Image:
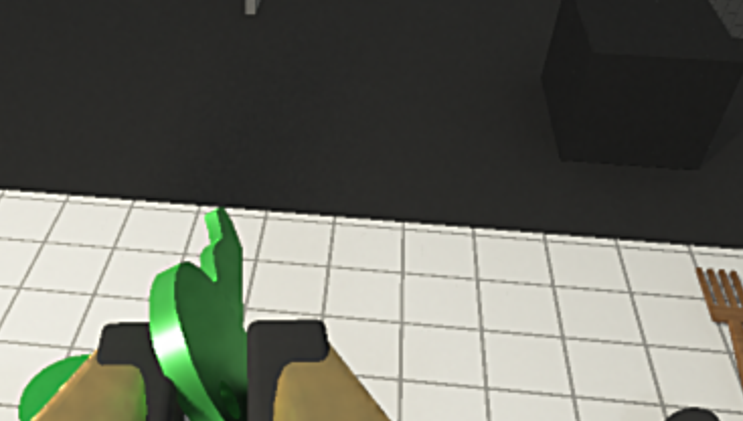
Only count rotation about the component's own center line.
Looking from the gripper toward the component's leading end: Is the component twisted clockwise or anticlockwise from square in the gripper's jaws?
anticlockwise
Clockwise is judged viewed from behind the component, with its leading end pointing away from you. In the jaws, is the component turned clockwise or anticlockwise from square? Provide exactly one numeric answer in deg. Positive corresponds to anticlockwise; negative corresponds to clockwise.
27.5
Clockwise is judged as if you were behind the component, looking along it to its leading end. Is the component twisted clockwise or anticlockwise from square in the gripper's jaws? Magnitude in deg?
27.5° anticlockwise
